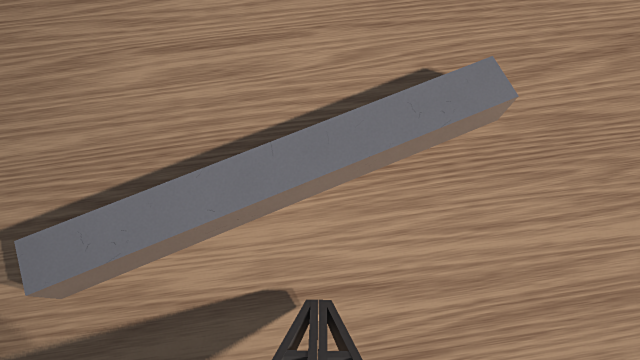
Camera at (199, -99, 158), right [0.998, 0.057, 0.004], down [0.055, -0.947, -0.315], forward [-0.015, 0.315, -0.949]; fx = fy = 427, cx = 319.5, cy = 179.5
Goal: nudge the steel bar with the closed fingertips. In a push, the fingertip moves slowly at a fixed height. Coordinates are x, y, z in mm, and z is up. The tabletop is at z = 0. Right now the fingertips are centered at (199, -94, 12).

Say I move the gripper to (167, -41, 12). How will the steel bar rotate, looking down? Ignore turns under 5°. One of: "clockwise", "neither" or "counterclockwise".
clockwise
